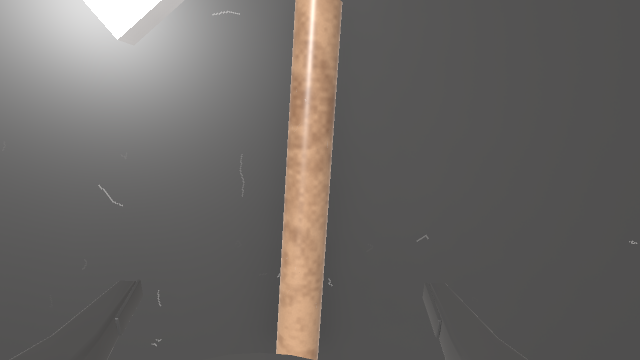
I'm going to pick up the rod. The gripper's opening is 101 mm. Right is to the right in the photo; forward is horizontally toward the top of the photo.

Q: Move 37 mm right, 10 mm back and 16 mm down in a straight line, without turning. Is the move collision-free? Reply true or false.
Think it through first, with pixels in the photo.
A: Path of the gripper's tip: [283, 288] to [379, 296]
Height above the table: 25 mm to 9 mm
Nothing is in the way.
Answer: true
